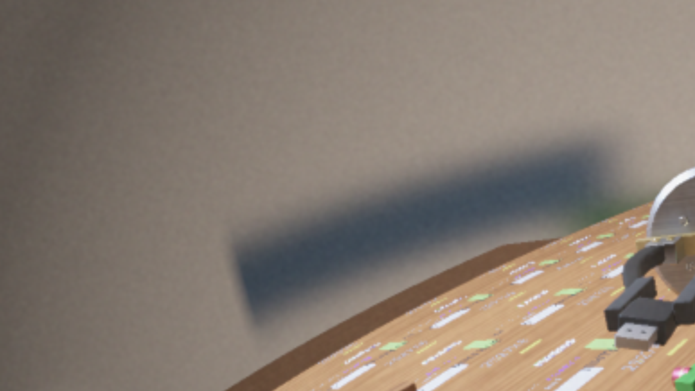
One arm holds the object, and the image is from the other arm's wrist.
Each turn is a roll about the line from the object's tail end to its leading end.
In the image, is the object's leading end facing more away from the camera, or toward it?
toward

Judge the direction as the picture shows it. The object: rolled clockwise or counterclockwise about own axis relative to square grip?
clockwise

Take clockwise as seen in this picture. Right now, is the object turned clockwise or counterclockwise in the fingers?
clockwise

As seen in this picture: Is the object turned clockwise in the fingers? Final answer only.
yes

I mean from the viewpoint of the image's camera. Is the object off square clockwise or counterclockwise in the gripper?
clockwise
